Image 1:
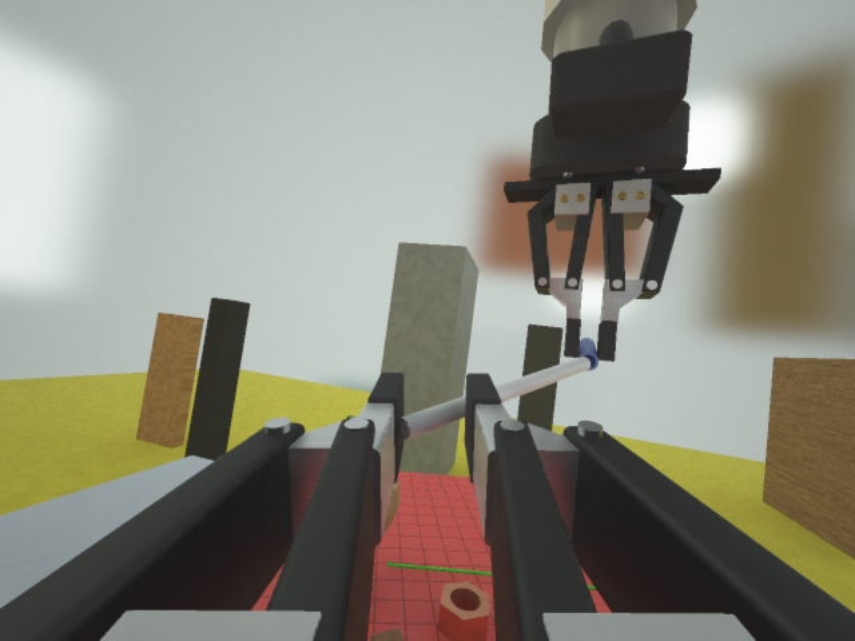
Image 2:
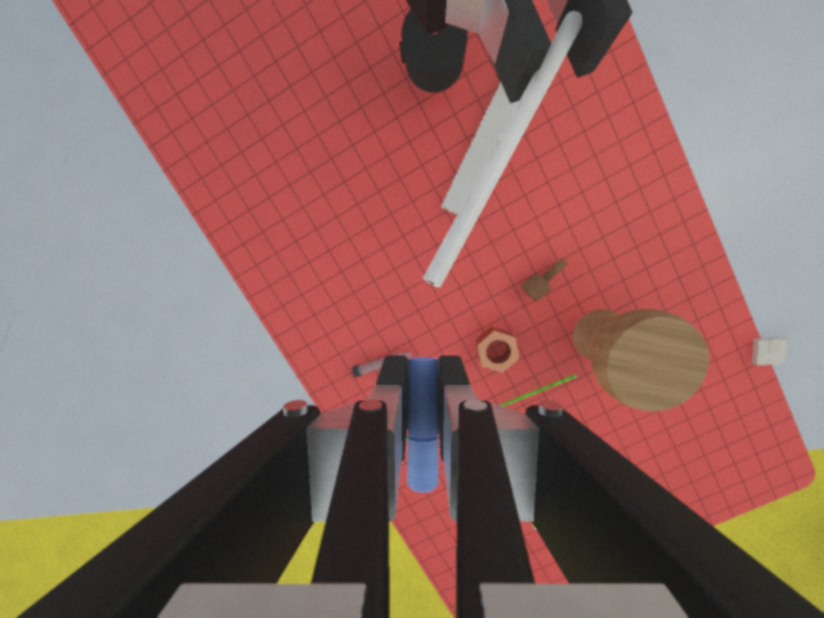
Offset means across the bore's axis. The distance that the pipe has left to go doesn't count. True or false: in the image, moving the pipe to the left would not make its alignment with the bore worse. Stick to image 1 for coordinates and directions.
False
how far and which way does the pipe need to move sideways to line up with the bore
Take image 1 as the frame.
2.6 mm right
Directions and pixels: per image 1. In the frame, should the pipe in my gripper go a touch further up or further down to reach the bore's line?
down
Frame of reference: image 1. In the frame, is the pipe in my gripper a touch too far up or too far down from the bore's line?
up
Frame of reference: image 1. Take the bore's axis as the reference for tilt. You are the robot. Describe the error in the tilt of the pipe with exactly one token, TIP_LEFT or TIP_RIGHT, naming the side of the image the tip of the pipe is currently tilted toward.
TIP_RIGHT
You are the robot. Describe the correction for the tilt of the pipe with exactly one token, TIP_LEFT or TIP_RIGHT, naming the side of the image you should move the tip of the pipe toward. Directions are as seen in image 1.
TIP_LEFT
